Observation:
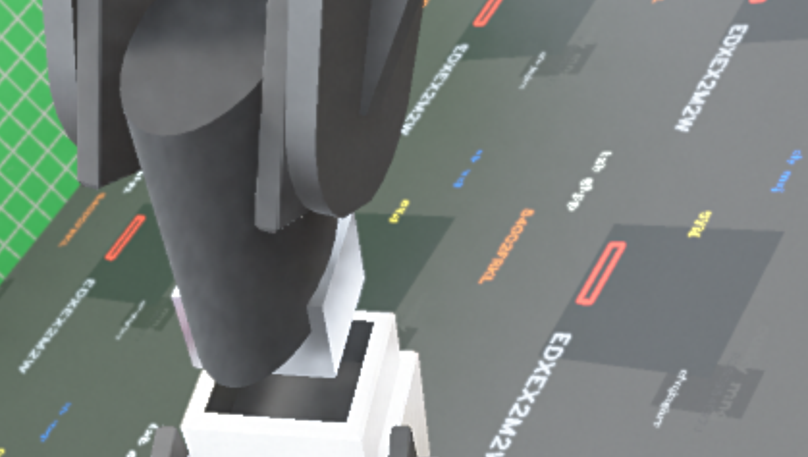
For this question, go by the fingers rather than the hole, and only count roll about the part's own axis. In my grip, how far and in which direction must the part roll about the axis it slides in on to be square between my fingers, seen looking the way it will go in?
11° clockwise
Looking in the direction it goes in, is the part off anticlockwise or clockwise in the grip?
anticlockwise
